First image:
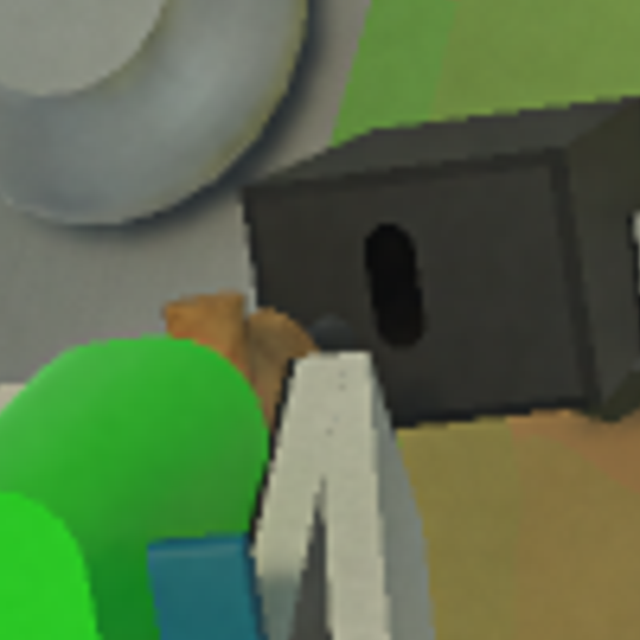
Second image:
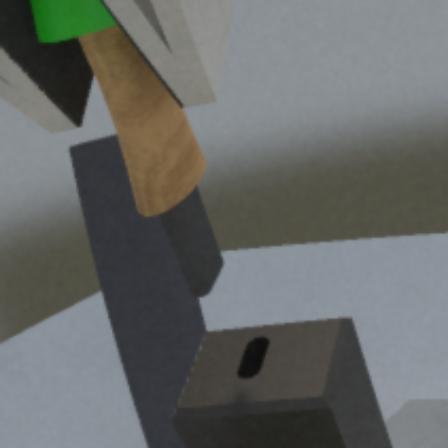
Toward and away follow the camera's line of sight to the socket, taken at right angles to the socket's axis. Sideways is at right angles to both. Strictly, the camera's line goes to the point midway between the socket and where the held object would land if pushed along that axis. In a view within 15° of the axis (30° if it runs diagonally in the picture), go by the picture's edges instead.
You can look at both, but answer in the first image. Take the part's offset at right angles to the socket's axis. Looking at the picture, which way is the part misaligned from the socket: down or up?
Down
